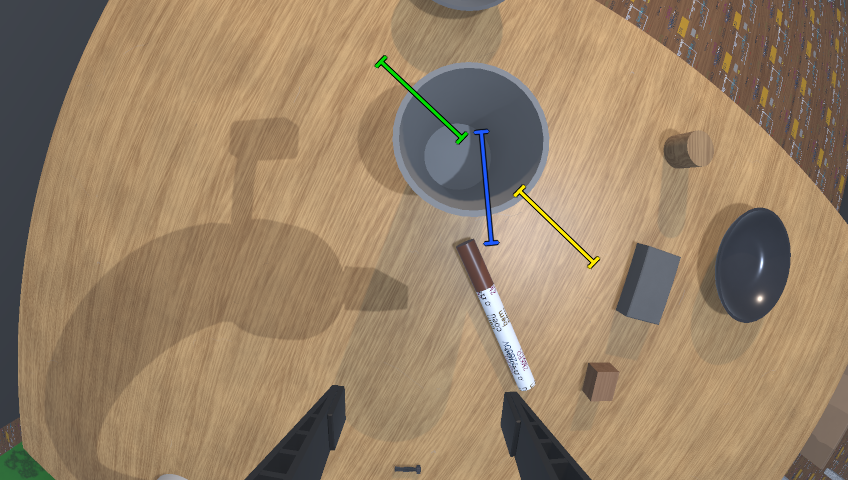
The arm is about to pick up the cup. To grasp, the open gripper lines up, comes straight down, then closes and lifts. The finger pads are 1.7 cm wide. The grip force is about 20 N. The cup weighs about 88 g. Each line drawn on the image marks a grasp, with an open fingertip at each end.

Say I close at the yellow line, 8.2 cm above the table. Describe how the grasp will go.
A finger hits the cup on the way in.

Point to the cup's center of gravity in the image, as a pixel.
(463, 149)
